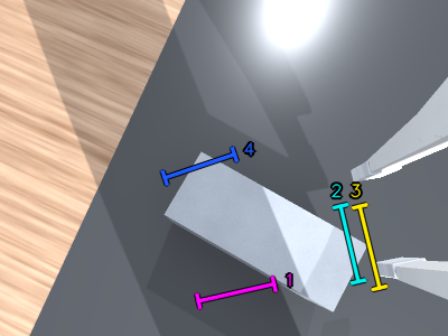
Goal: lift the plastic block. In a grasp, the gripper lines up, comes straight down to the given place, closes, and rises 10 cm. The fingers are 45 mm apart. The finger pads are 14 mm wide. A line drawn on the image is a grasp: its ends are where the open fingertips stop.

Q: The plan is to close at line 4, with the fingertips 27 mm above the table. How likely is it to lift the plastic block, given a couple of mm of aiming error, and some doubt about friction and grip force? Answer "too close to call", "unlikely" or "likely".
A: unlikely
